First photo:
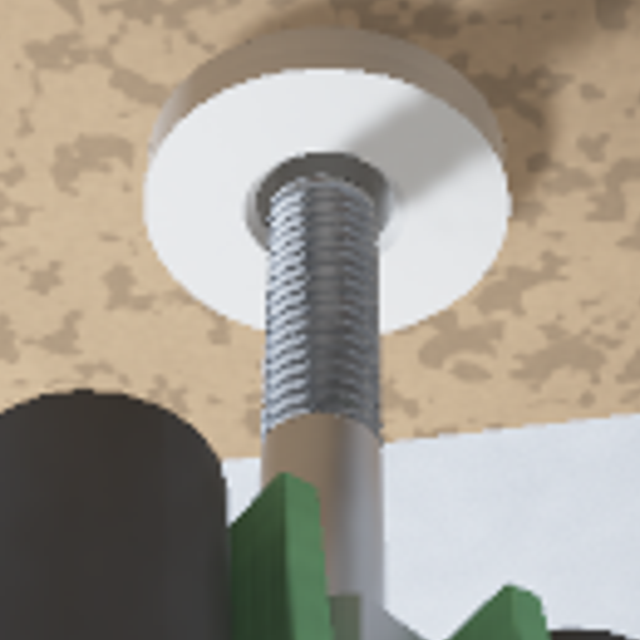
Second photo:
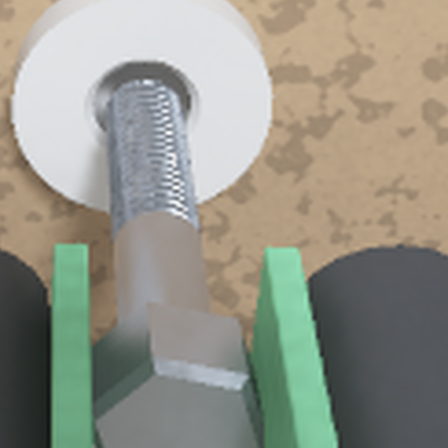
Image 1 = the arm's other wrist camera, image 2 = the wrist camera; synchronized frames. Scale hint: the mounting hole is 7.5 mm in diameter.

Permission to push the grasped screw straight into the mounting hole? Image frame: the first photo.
Yes. It's lined up and straight, so push it straight in.

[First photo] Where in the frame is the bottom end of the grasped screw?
(323, 213)

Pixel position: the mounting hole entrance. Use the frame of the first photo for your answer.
(324, 211)

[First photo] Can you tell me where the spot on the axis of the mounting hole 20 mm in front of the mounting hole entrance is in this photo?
(322, 502)

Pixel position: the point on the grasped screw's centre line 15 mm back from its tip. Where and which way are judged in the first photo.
(321, 423)

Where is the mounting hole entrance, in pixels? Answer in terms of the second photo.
(142, 109)

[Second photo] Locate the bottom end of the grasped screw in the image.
(143, 110)

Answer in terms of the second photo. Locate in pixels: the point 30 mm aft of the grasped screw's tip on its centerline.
(172, 388)

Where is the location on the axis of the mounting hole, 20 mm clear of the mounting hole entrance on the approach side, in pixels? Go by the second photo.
(160, 276)

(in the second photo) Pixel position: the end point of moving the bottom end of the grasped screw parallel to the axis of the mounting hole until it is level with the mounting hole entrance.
(143, 109)

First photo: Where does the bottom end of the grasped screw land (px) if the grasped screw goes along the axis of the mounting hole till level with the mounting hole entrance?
(323, 211)
